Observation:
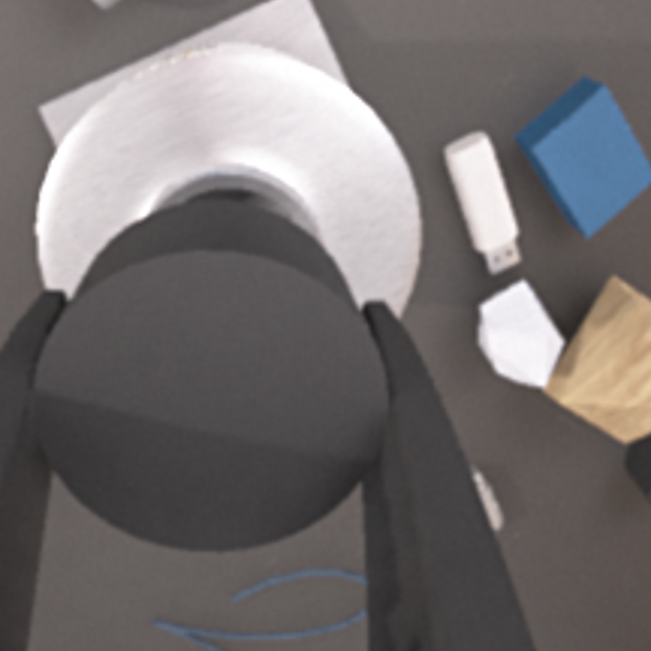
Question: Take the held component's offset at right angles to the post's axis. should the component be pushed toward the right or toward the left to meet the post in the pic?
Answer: toward the right
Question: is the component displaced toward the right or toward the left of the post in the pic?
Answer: toward the left
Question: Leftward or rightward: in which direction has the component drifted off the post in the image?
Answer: Leftward
